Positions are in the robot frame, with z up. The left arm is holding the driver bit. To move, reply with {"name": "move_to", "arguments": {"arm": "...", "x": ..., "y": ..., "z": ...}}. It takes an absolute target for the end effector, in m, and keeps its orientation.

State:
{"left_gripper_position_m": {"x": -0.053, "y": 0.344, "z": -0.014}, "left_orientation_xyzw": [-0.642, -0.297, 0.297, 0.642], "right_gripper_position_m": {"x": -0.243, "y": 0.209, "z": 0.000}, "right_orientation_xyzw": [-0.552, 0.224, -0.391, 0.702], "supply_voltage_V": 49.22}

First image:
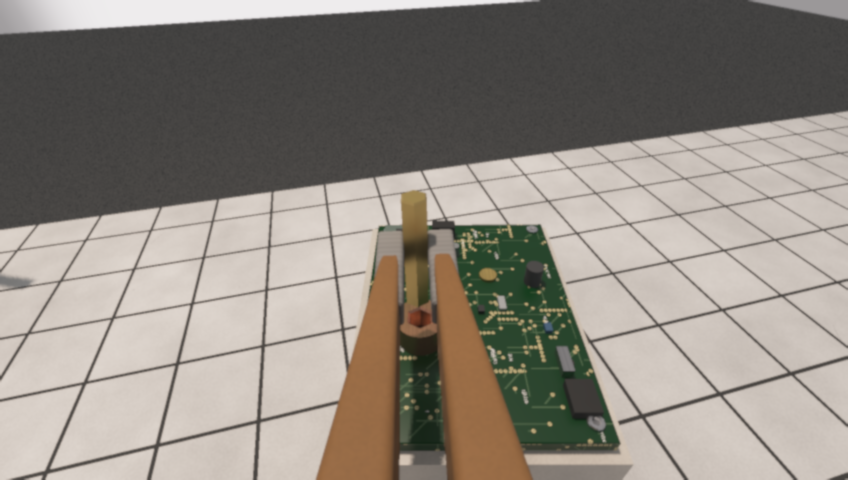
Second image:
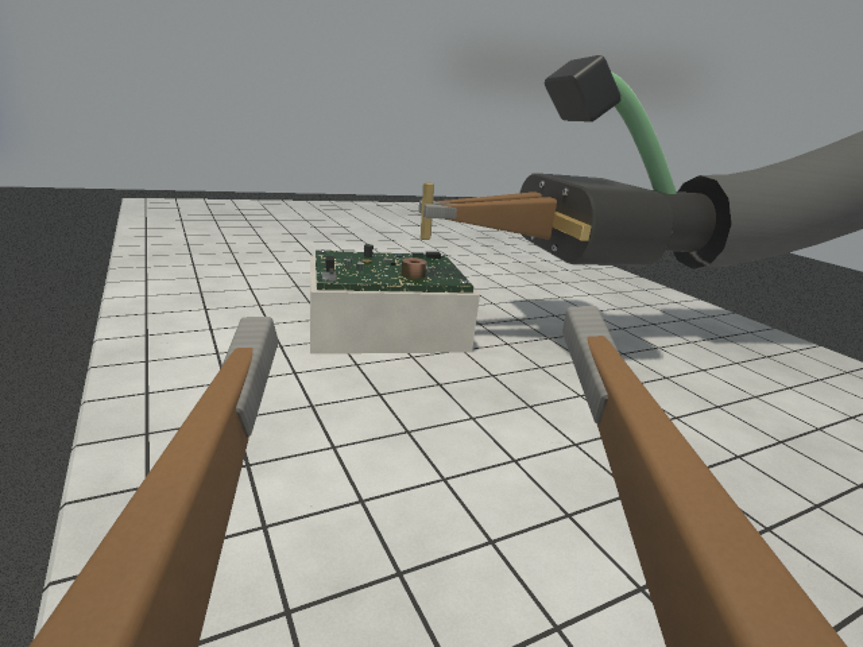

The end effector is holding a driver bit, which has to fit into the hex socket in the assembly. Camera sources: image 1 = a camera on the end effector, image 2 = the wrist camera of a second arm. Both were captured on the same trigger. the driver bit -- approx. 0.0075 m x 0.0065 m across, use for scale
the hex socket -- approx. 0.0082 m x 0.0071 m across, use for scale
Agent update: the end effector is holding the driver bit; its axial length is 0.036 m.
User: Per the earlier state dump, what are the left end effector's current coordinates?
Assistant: {"x": -0.053, "y": 0.344, "z": -0.014}
